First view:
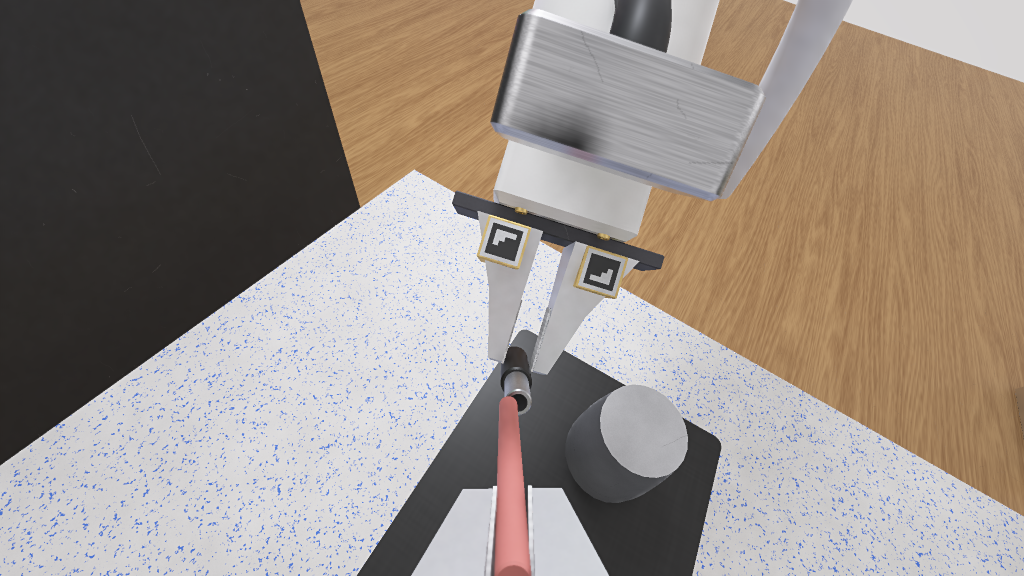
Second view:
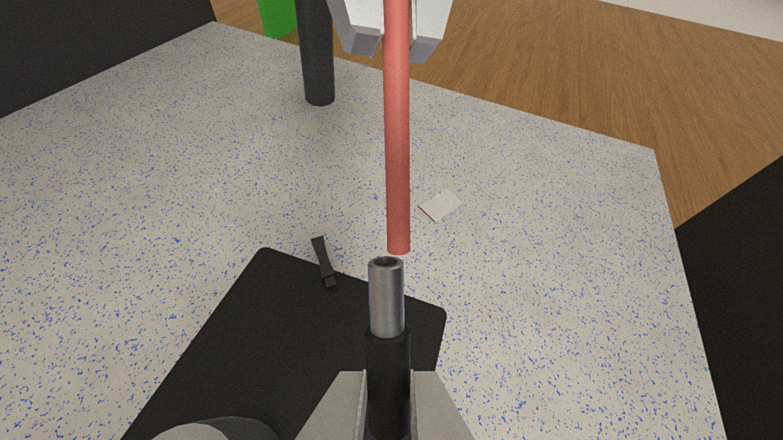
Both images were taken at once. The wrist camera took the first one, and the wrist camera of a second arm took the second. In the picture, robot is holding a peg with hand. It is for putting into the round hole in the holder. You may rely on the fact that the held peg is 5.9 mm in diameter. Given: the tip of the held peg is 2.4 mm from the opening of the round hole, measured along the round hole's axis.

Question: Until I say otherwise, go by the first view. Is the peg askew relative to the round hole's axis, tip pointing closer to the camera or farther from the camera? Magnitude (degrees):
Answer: 0°

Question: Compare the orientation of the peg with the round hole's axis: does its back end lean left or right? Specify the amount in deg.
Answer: 0°

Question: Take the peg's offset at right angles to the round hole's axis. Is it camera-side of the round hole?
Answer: Yes.

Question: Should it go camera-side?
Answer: No.

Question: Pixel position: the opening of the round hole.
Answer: (518, 402)

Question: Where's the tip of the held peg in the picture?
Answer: (508, 404)

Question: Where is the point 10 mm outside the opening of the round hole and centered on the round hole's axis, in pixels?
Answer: (519, 416)

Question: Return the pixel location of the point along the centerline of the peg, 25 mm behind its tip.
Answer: (509, 443)

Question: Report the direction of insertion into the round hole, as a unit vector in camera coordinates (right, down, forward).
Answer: [-0.05, -0.10, 0.99]

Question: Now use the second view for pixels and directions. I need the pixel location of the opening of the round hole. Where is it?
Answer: (385, 261)

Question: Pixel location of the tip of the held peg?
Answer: (398, 251)

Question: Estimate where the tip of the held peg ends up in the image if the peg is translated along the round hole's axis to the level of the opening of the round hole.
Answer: (398, 260)

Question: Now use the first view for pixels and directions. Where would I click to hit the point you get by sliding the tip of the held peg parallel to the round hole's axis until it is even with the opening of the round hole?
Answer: (508, 401)

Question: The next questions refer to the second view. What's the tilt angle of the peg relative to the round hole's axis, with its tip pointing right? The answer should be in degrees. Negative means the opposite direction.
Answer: 0
